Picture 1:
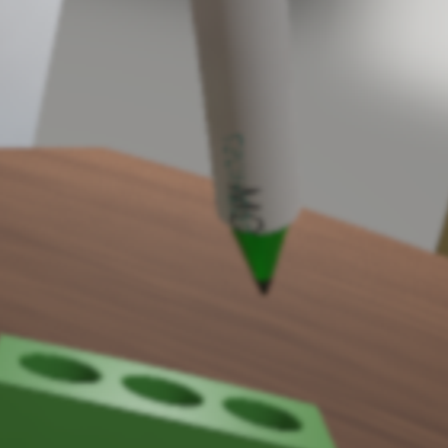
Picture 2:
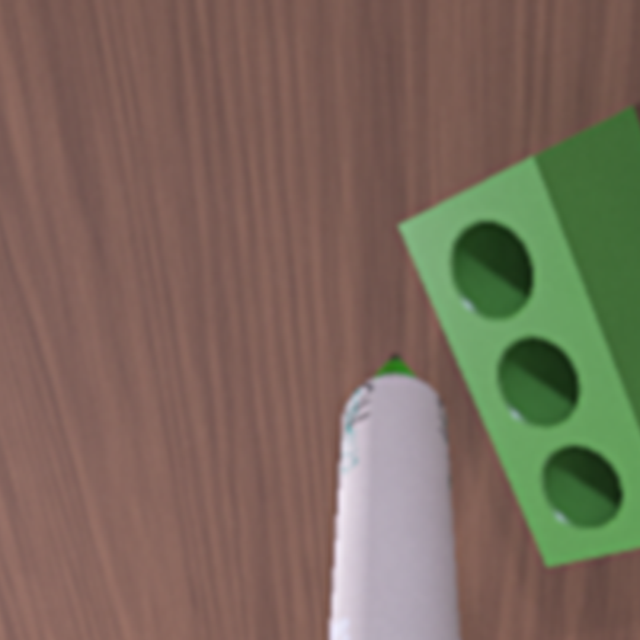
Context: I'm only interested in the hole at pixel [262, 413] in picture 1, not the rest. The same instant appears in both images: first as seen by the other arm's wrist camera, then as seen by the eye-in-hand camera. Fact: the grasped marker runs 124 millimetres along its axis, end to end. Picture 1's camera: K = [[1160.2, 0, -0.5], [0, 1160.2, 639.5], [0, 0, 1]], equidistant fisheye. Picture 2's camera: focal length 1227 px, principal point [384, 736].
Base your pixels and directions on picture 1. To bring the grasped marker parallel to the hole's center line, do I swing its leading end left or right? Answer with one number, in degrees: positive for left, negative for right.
13
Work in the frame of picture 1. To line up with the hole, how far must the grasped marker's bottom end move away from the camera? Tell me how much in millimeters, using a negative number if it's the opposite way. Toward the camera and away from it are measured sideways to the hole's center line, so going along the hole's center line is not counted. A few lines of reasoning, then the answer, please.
Picture 1: leading end at [264, 293], hole at [262, 413]
Picture 2: leading end at [395, 357], hole at [491, 271]
Let g be the gap along the axis, d the offset away from picture 1's camera, and s the offset to the right in picture 1
s ≈ -7.0 mm
In picture 1 it looks 26.4 mm out along the axis: 0.96 g + 0.29 d = 26.4
In picture 2 it looks 22.7 mm out along the axis: 0.59 g + 0.78 d - 0.22 s = 22.7
Solving: g = 25.0 mm, d = 8.2 mm
Answer: -8.2
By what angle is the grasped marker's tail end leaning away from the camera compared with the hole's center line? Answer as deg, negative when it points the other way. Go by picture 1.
-32
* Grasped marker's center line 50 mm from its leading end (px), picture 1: [249, 106]
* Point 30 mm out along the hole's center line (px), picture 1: [298, 287]
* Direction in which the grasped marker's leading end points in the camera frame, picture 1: [0.21, 0.52, 0.83]
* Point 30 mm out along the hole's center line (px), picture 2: [404, 324]
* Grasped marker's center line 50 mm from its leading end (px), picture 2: [395, 502]
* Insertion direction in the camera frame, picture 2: [0.57, -0.54, 0.61]
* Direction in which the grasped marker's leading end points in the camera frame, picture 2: [0.01, -0.68, 0.73]
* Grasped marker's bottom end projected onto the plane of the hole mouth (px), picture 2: [466, 313]
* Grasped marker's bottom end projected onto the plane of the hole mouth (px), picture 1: [236, 395]
